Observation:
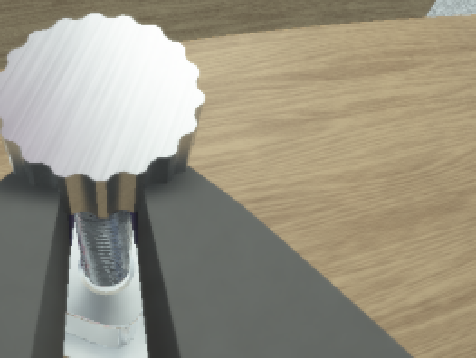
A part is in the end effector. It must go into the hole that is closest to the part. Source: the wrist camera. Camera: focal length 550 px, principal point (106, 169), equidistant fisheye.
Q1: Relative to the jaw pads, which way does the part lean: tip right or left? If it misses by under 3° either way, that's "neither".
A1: neither

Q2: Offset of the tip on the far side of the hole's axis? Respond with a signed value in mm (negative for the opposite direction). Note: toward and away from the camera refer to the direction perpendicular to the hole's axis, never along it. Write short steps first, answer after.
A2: Tip at (106, 266), hole at (106, 267)
Gap along the axis ≈ 11.1 mm
Pushed straight in, it lands at (106, 272)
Its miss has a component of 5.4 px towards the camera
Scale that way ≈ 2.22 px/mm
Offset = 5.4 / 2.22 = 2.4 mm
Answer: -2.4

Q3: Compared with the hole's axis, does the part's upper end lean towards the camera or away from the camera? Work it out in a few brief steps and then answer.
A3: Tip at (106, 266)
50 mm back along its center line: (103, 214)
If it were straight, that would be at (106, 225)
The difference has a component of 10.6 px away from the camera
At about 2.84 px/mm, that's 10.6 / 2.84 = 3.7 mm
Its upper end leans asin(3.7 / 50) = 4° that way, so its tip points towards the camera
Answer: Away
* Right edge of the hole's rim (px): (130, 267)
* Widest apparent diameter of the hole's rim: 48 px
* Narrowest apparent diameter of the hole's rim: 45 px
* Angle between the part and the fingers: 52°
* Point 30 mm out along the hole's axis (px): (106, 246)
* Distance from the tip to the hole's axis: 2.4 mm
